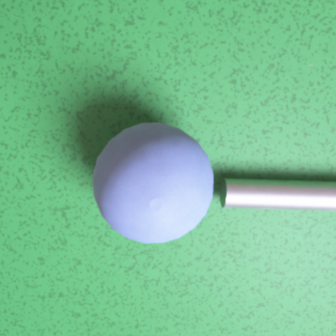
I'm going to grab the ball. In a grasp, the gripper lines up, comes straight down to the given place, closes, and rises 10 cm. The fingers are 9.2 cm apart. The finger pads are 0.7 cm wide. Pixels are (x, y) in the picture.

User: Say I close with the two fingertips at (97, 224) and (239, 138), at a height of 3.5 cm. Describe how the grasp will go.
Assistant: It's held firmly, and lifts cleanly.
